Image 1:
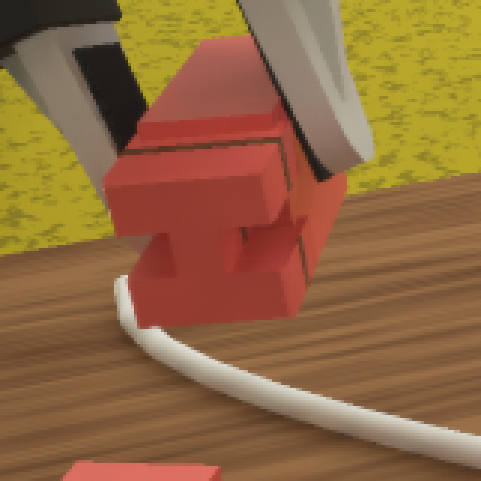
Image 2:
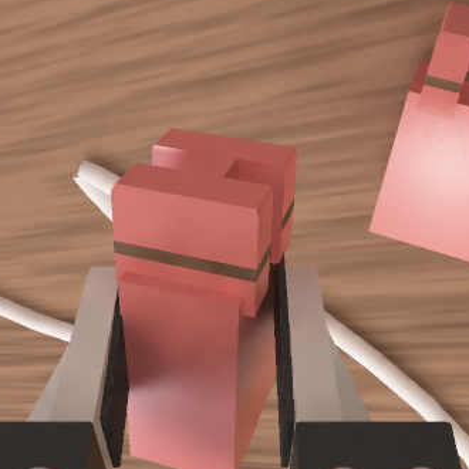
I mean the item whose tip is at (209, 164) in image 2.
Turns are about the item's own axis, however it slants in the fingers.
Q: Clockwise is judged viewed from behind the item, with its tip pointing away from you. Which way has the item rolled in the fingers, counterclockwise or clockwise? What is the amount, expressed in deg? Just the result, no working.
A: 18° counterclockwise
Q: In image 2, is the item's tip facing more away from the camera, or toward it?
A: toward
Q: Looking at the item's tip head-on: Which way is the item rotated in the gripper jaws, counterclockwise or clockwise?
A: clockwise
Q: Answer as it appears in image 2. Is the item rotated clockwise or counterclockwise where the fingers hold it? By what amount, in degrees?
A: 18° clockwise
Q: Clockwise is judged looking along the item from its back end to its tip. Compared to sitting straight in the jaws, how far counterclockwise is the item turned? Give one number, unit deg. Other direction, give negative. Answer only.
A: +18
